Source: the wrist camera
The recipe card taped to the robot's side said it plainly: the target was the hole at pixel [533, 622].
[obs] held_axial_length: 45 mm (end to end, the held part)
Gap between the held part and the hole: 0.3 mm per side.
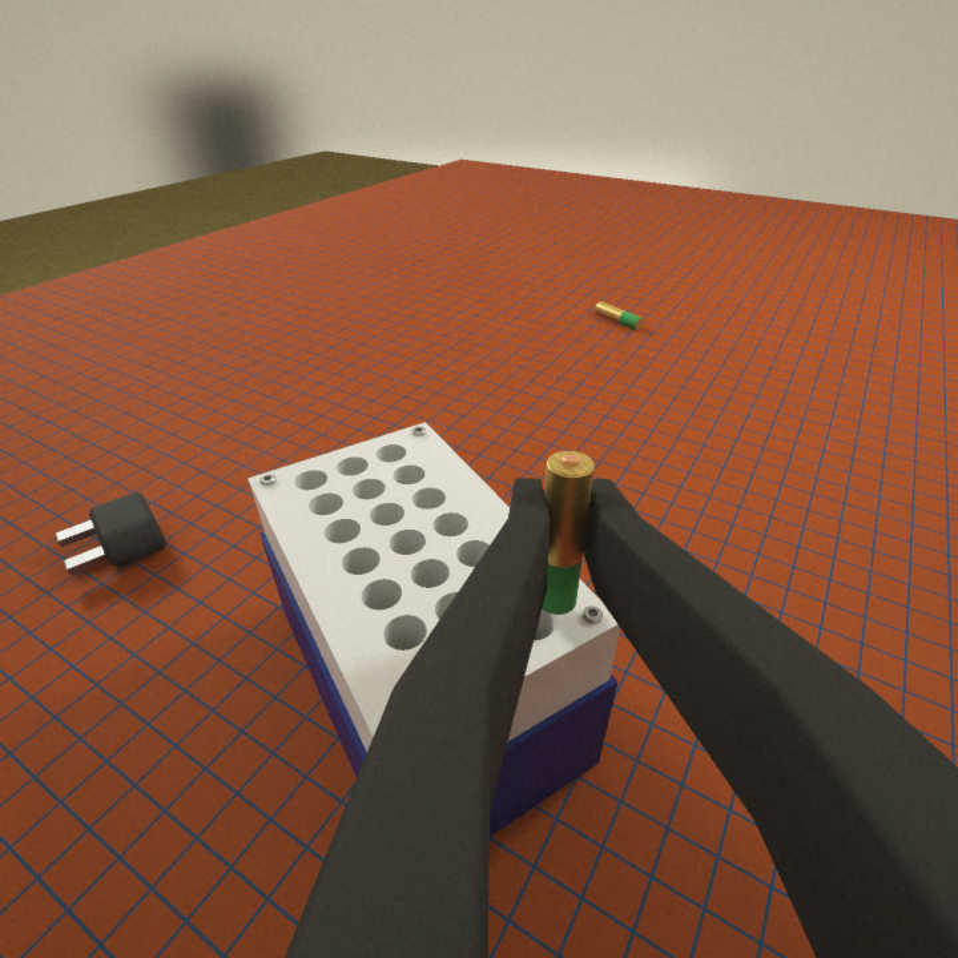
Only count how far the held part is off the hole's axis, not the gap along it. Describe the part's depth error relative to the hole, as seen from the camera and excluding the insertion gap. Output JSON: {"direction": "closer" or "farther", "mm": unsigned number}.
{"direction": "farther", "mm": 5}

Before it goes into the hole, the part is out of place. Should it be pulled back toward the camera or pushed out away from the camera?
Pulled back

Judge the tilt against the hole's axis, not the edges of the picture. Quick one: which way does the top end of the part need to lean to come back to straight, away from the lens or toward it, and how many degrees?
Toward the lens, 2°

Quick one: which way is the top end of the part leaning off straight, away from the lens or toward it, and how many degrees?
Away from the lens, 2°

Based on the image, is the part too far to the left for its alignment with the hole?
No

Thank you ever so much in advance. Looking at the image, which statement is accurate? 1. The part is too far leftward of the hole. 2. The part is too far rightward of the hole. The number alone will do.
2
